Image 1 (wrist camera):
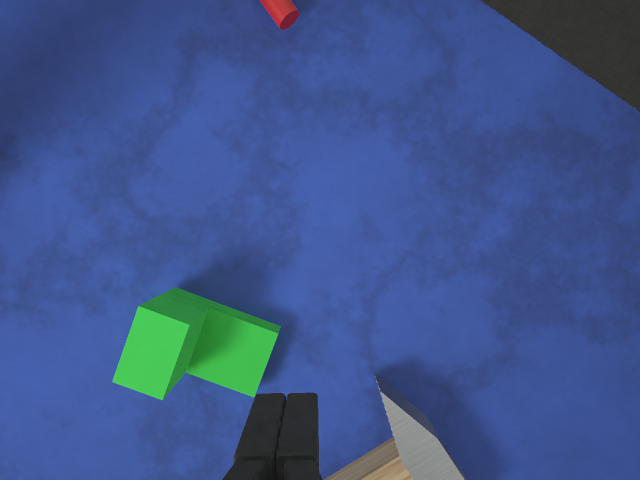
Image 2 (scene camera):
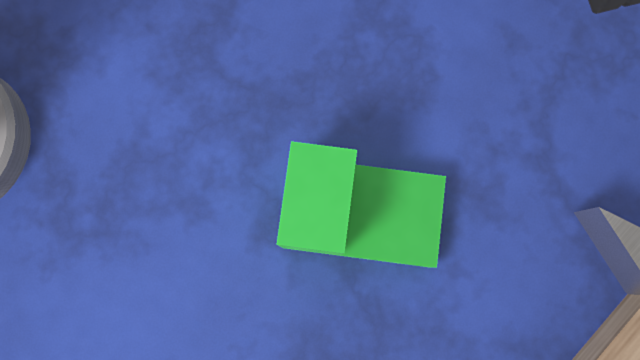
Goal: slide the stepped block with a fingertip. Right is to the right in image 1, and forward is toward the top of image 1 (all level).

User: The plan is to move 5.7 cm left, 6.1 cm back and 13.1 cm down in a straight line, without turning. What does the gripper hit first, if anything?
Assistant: Nothing
